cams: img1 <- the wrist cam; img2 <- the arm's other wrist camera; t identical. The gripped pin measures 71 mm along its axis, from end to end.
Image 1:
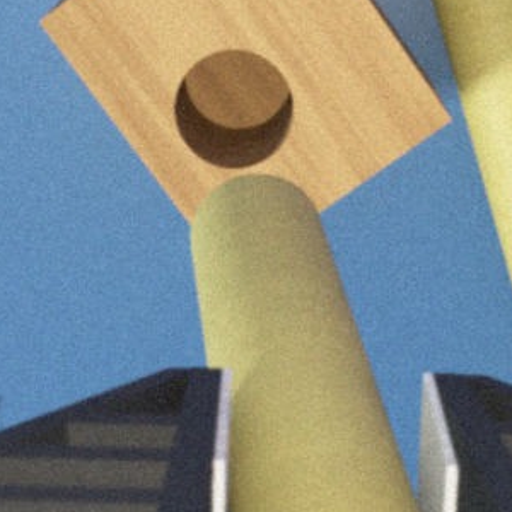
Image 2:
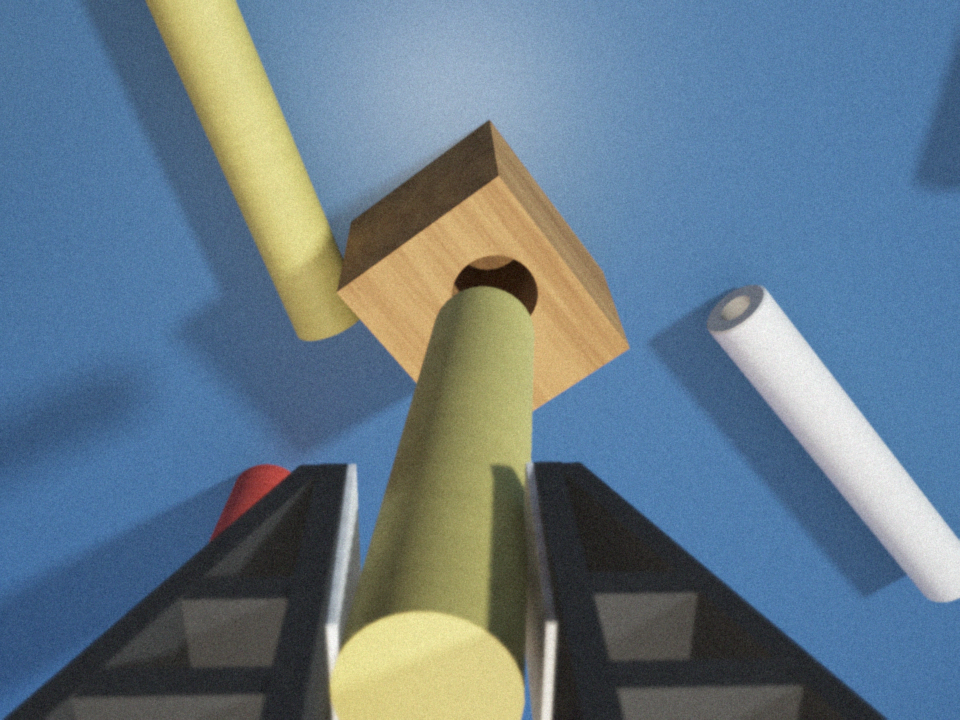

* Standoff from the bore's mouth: 29.6 mm
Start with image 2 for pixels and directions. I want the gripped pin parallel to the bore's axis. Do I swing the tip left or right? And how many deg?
5° left
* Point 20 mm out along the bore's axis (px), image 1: (229, 141)
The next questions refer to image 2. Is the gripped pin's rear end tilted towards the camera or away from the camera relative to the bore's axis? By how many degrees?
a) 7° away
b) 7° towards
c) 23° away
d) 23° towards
b
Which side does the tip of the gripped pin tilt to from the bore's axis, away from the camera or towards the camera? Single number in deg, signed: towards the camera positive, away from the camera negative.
-7
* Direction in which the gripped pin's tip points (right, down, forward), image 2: [0.06, -0.36, 0.93]
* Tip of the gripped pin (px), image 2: (483, 335)
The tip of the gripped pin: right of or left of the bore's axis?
Left
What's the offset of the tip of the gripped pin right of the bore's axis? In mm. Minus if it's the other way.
-2.1
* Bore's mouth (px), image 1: (234, 109)
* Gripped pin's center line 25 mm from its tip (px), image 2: (471, 413)
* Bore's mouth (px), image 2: (494, 295)
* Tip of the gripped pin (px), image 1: (256, 236)
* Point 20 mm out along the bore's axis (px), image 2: (501, 353)
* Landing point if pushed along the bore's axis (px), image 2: (476, 249)
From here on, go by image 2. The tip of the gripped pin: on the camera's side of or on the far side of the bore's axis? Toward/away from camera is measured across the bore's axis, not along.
Camera's side
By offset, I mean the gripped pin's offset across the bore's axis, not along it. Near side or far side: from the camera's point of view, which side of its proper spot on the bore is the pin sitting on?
Near side
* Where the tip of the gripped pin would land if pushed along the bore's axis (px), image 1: (259, 177)
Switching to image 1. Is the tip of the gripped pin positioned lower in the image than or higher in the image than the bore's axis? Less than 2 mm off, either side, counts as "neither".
Lower
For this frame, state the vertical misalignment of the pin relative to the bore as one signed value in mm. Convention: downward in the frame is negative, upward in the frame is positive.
-7.7 mm
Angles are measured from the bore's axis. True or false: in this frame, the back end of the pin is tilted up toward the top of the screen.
False
